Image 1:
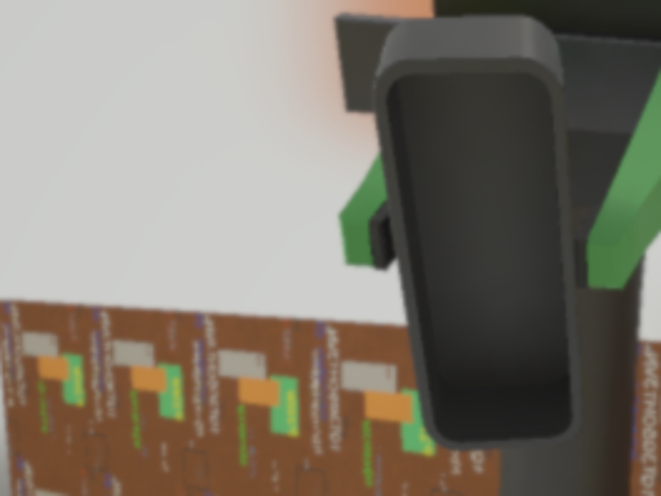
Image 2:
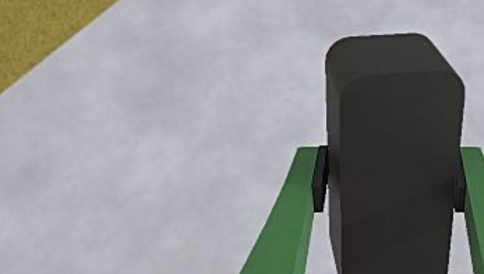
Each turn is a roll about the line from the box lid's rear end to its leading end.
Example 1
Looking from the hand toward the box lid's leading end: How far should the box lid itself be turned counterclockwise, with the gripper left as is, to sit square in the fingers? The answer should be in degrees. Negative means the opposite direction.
2

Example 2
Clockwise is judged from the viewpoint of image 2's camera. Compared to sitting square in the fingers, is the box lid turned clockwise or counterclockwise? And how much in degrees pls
2° clockwise

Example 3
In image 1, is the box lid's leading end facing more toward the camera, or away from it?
toward

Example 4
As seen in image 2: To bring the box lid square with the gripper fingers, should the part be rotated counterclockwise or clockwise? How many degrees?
2° counterclockwise

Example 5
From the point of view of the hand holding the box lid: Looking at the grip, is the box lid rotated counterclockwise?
no
